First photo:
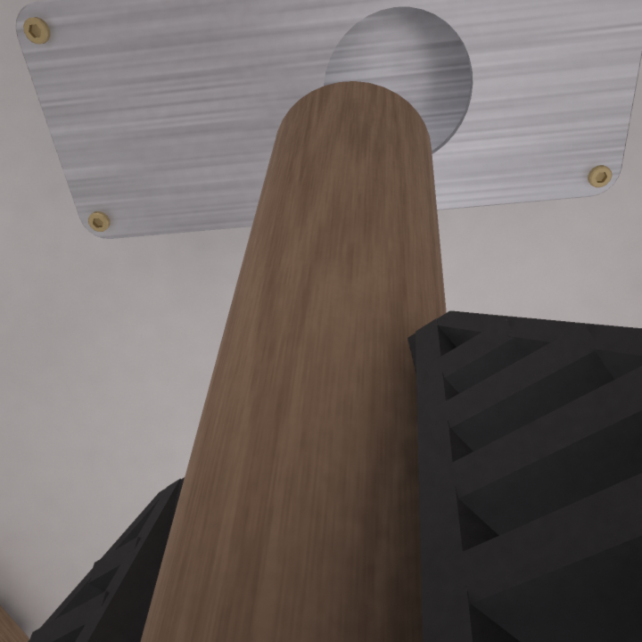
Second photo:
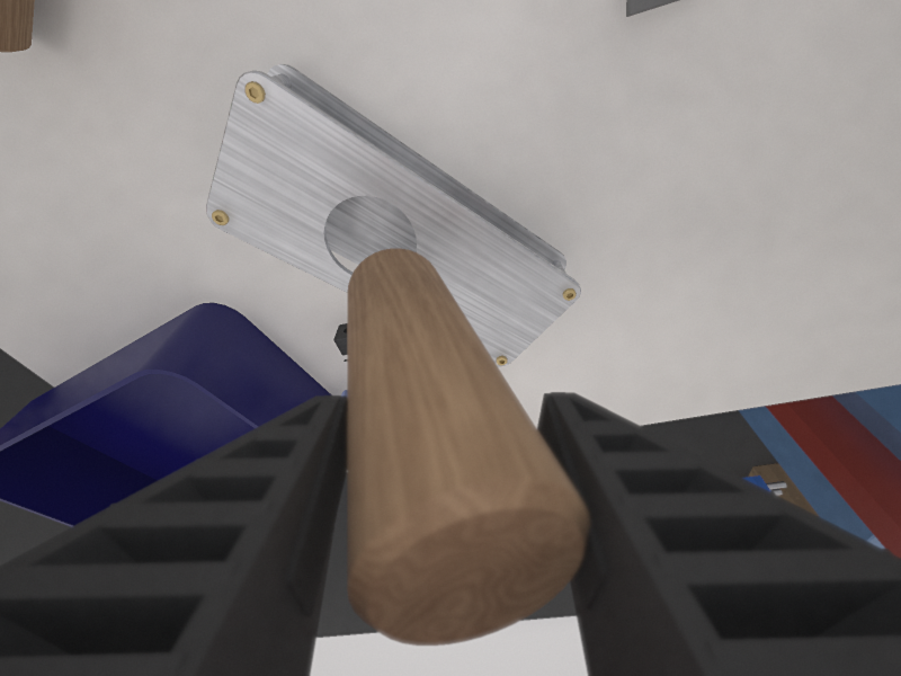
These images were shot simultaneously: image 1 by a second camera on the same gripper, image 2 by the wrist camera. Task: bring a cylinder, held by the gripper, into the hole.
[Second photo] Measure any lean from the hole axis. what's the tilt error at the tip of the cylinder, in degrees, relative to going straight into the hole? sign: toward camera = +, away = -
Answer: -14°
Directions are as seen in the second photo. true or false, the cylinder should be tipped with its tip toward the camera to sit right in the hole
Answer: true
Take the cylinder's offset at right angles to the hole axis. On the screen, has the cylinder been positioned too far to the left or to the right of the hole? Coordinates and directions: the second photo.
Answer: It has been positioned too far to the right.
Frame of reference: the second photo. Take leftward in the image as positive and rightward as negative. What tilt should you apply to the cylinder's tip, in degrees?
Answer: -9°
